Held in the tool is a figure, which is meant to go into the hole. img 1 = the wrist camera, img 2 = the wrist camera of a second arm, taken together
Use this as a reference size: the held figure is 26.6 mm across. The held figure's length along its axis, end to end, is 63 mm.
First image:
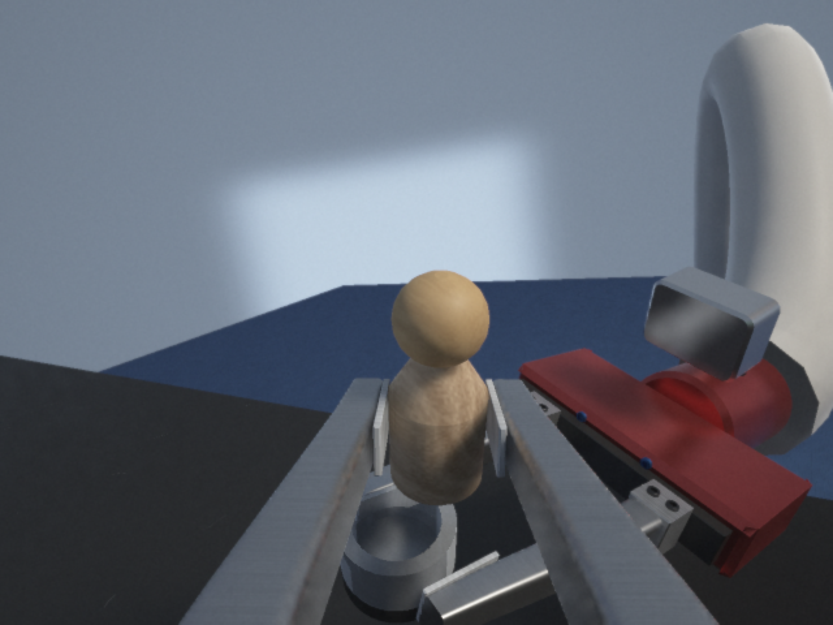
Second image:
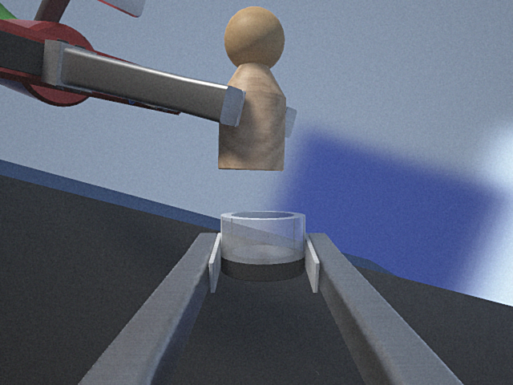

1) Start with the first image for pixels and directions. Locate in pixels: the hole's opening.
(396, 519)
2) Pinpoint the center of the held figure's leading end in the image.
(436, 469)
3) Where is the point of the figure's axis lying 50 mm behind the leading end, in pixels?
(440, 321)
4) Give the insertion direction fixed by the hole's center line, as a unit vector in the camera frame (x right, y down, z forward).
[0.01, 0.85, 0.52]
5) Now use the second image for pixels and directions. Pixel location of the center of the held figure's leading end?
(251, 170)
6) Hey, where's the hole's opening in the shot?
(262, 214)
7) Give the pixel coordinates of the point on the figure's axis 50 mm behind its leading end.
(254, 43)
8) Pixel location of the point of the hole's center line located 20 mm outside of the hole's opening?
(262, 169)
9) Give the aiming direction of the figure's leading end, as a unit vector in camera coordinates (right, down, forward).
[-0.03, 1.00, 0.07]
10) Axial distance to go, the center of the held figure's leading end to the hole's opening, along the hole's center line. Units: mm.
19.2 mm
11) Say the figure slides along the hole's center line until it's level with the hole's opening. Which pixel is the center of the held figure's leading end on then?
(251, 217)
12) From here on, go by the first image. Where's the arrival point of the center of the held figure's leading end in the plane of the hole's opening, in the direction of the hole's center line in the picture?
(435, 513)
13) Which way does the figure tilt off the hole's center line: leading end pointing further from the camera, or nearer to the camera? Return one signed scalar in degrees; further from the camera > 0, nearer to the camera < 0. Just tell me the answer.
-2
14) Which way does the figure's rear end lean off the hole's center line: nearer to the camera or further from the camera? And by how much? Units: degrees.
further, 2°
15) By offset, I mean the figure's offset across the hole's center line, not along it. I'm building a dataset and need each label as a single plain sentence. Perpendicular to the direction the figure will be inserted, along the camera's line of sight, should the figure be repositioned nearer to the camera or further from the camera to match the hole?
It should be repositioned nearer to the camera.
